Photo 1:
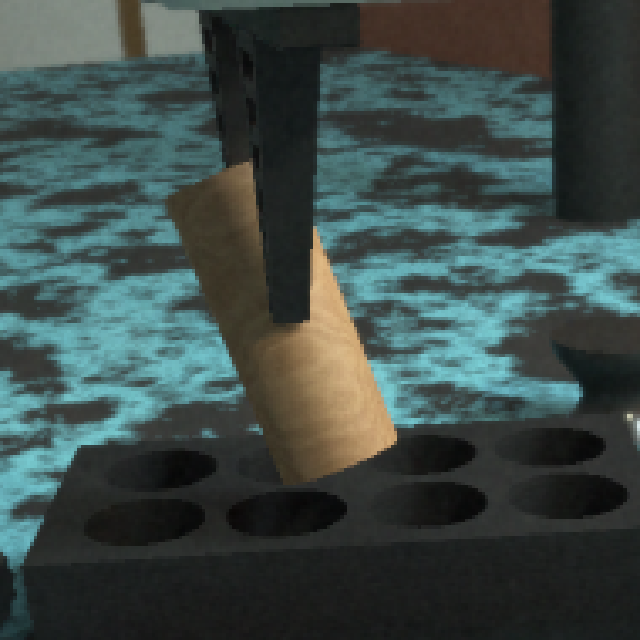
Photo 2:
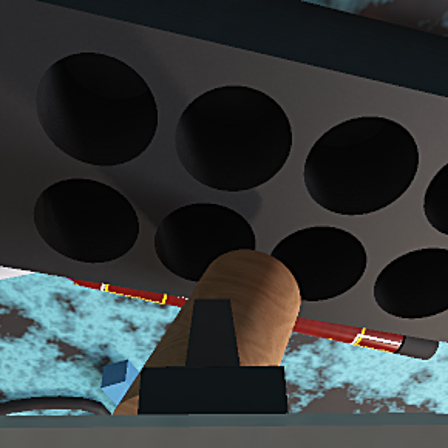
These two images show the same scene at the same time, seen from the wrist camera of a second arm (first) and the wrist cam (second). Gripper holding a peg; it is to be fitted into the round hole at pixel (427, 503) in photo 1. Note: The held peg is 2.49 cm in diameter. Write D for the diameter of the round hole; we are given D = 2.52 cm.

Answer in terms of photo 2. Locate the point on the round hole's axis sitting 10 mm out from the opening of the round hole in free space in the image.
(320, 293)

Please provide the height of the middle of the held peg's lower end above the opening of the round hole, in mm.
11.9 mm

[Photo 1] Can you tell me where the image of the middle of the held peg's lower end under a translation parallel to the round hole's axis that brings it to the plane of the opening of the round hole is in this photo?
(345, 515)

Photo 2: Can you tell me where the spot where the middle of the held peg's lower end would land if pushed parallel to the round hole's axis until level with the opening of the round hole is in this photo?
(248, 264)

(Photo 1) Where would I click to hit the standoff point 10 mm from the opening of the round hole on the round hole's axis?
(424, 458)

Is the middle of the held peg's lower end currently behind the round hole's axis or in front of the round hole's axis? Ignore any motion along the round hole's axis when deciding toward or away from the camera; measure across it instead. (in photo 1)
In front

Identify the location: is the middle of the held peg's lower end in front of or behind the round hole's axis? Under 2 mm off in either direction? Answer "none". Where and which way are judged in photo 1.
In front

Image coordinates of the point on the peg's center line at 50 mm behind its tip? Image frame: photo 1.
(242, 219)

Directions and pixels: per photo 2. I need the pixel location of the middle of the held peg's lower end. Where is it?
(249, 296)

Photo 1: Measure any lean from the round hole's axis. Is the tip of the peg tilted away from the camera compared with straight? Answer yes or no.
no

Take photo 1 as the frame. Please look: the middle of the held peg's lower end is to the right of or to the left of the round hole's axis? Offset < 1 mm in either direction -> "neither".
Left

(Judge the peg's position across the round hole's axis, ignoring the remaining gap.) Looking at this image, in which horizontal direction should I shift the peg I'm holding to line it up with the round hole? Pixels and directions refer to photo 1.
To the right.

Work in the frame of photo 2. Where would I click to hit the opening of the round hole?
(316, 265)

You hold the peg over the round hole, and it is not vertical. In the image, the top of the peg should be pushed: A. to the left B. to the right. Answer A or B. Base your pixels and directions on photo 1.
B

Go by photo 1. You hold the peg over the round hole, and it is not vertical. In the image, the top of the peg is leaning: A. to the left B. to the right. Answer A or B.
A

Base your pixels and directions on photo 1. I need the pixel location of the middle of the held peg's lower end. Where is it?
(340, 460)

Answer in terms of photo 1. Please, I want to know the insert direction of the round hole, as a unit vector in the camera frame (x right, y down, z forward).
[0.04, 0.88, 0.47]

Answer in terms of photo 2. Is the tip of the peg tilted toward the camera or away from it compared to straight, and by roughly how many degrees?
Away from the camera, 17.5°

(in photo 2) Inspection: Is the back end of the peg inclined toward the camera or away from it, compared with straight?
The back end is inclined 17.5° toward the camera.
